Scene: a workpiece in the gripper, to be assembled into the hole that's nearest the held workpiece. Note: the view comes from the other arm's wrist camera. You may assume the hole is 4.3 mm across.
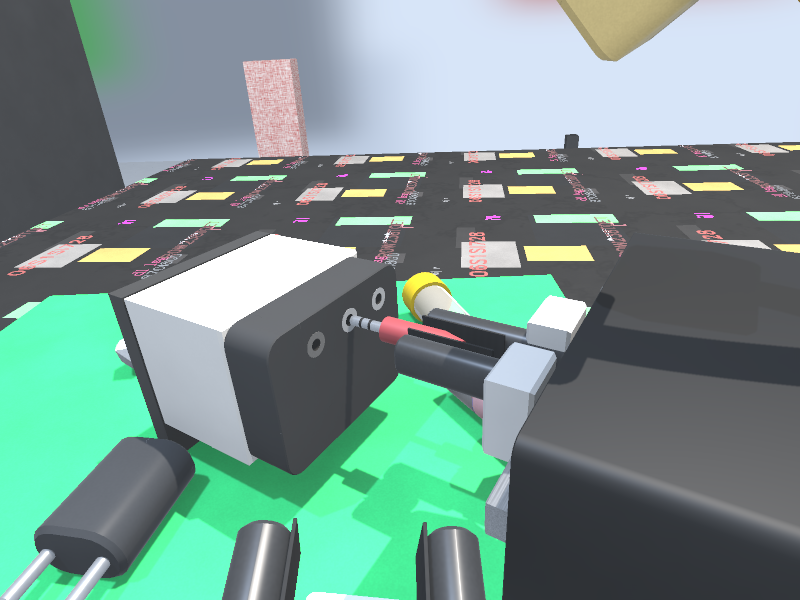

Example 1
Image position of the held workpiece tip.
[351, 319]
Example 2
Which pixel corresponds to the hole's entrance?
[349, 320]
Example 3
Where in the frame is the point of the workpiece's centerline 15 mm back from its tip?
[388, 329]
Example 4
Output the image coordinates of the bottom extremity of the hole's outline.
[348, 326]
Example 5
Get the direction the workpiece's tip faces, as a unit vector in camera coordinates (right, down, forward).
[-0.85, -0.20, 0.49]
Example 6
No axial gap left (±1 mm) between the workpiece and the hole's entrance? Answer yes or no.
yes
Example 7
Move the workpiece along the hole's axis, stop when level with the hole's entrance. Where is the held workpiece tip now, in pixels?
[351, 319]
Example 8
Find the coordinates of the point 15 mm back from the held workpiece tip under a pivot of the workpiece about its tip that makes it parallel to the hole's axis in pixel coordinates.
[388, 329]
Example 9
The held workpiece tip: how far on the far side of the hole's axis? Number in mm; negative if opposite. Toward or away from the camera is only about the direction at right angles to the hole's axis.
0.9
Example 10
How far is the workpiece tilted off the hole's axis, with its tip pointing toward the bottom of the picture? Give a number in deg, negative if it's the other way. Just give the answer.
0
